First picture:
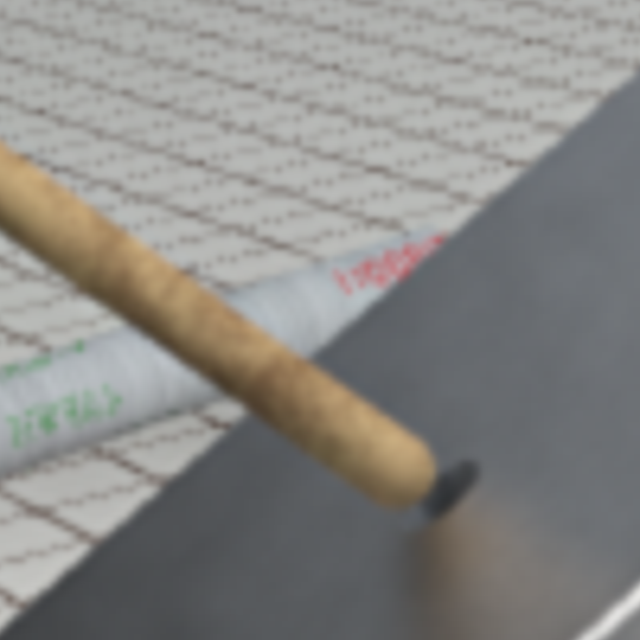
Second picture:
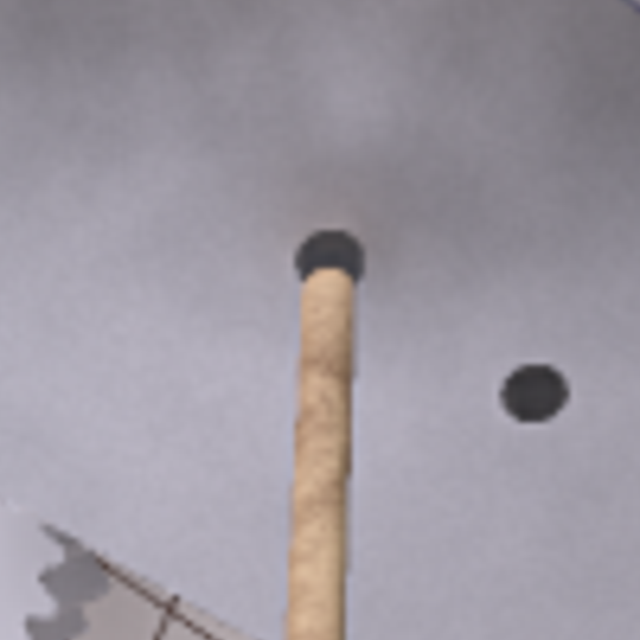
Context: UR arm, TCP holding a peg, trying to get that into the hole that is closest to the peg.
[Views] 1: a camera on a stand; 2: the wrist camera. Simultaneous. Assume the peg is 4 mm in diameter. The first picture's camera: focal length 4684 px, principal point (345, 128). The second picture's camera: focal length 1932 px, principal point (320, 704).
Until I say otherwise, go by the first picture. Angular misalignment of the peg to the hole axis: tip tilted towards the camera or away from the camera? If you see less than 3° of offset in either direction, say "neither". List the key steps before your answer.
If it were straight, the peg would be seen about 70° from end-on
It's seen about 90° from end-on
Its back end leans 90 - 70 = 20° away from the camera, so its tip points towards the camera
Answer: Towards

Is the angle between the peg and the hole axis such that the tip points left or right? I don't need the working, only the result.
Right

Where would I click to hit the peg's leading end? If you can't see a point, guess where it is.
(426, 493)

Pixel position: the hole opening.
(440, 495)

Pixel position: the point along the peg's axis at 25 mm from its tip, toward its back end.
(46, 220)

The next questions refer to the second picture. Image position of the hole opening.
(330, 262)

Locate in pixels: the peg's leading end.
(330, 275)

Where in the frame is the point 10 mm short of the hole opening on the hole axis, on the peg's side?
(326, 325)

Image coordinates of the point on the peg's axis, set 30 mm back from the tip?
(315, 626)

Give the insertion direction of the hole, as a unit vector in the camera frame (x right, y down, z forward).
[0.03, -0.62, 0.78]

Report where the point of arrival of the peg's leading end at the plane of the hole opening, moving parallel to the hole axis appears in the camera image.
(330, 273)

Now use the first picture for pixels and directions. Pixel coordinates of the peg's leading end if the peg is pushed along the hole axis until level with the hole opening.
(430, 497)

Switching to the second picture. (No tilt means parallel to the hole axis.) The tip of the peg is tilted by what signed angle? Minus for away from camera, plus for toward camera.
+25°

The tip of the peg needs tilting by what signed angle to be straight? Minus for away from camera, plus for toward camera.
-25°
